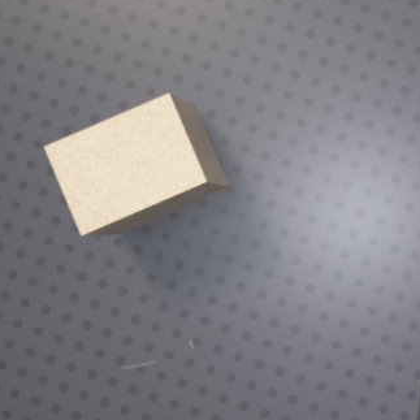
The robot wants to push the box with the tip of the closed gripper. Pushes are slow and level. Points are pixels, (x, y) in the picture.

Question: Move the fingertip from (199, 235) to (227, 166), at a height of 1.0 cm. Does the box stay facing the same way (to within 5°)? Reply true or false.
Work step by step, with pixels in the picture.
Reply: In the picture, it goes mostly up.
The center of mass is at (142, 167).
The push's line passes right of the center of mass.
Pushing up, right of the center of mass, turns it counterclockwise.
Answer: false
